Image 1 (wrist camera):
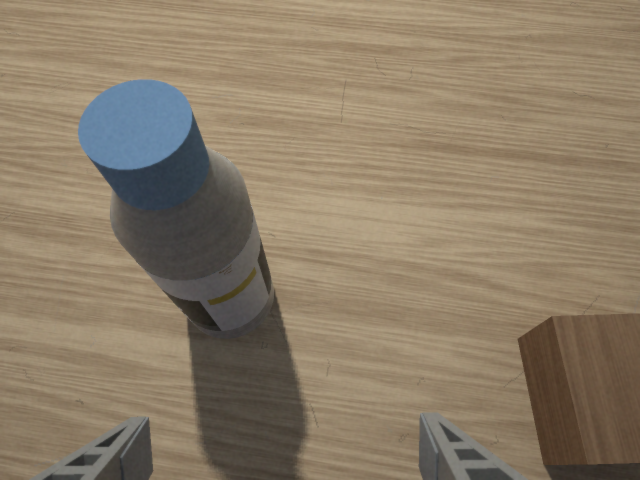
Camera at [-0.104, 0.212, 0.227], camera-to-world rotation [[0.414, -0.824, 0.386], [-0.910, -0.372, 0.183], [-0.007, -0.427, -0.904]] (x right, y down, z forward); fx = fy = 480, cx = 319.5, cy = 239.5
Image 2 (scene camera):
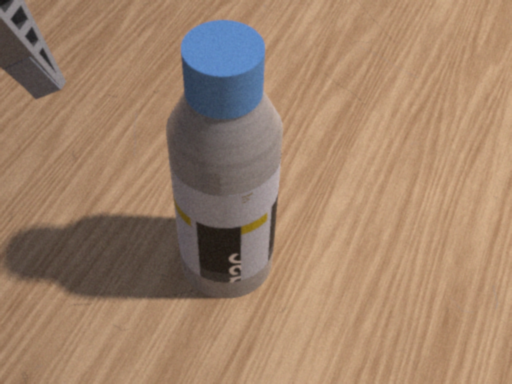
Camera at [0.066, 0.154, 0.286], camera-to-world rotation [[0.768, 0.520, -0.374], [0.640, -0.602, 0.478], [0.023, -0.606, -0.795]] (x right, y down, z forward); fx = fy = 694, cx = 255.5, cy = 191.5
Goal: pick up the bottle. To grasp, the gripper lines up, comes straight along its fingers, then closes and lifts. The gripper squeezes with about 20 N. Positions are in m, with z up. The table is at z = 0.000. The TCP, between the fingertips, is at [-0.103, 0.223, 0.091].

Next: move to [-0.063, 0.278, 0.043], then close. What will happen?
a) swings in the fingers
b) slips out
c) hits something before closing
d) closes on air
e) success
e

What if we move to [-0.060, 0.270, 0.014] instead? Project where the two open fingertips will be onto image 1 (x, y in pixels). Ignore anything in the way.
[170, 312] and [323, 310]

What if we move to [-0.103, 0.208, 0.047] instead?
[232, 470] and [439, 467]

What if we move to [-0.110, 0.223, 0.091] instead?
[136, 469] and [410, 465]
